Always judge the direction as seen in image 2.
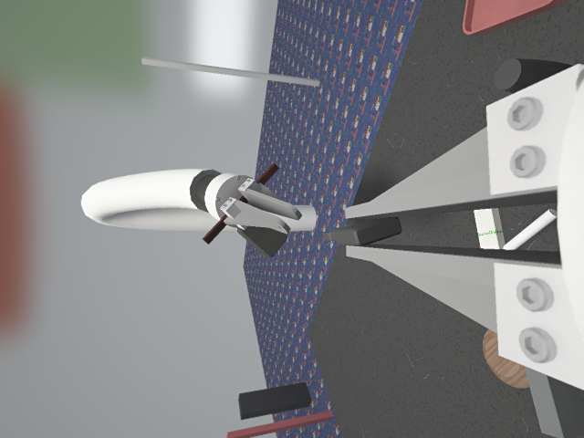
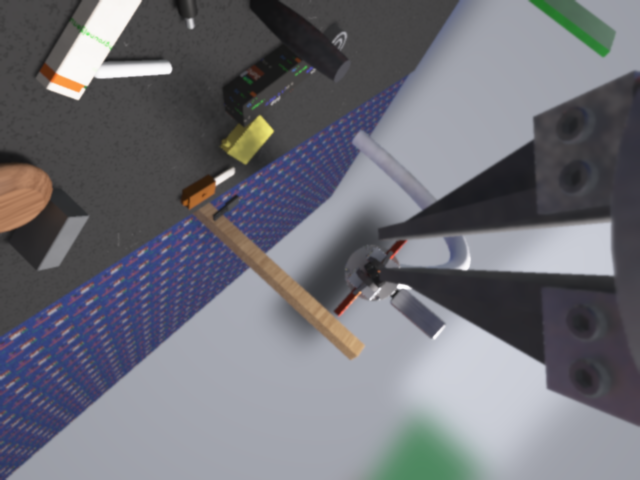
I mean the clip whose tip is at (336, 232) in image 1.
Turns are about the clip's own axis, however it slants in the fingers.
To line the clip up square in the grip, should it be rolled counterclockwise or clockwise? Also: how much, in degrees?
15° counterclockwise
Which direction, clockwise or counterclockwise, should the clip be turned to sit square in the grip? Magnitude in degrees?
15° counterclockwise
